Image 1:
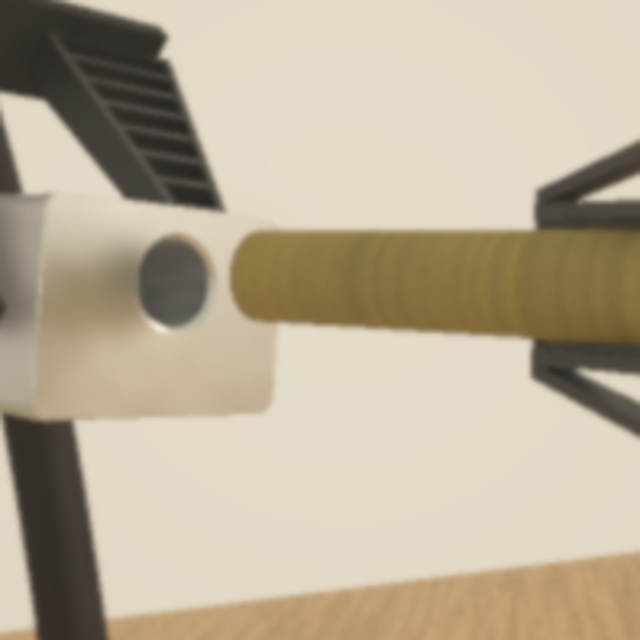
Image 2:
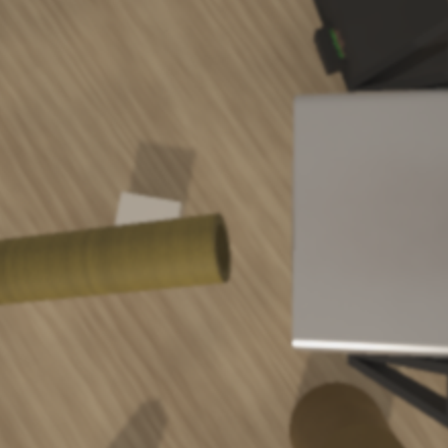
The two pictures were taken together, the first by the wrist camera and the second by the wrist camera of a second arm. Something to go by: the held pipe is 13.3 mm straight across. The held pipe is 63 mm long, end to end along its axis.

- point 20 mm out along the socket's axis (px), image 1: [265, 286]
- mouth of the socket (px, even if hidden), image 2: [300, 227]
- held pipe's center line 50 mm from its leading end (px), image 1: [579, 285]
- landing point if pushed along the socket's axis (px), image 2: [299, 248]
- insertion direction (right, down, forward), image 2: [0.97, 0.00, -0.23]
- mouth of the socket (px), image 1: [177, 283]

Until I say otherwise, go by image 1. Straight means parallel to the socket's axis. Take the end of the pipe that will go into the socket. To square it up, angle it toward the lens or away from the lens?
Away from the lens
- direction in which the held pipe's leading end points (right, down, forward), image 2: [0.97, -0.11, -0.23]

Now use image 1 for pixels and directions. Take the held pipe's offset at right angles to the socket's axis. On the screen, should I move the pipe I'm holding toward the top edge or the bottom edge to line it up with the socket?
bottom
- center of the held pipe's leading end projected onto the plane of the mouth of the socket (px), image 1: [198, 274]

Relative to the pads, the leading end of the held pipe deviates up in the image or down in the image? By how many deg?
0°
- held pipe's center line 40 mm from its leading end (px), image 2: [29, 268]
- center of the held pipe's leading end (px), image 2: [222, 247]

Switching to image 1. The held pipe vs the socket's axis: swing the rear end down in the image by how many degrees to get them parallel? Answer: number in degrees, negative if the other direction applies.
0
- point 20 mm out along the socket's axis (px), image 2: [196, 227]

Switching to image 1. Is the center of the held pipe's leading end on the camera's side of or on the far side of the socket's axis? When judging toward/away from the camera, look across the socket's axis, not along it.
far side

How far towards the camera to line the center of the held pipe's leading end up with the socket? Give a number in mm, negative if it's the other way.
3.9
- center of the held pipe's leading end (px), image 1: [260, 276]

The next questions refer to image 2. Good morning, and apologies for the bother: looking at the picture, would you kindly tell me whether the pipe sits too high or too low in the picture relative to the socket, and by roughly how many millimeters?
Too low, by 3.9 mm

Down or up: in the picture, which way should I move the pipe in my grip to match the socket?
up
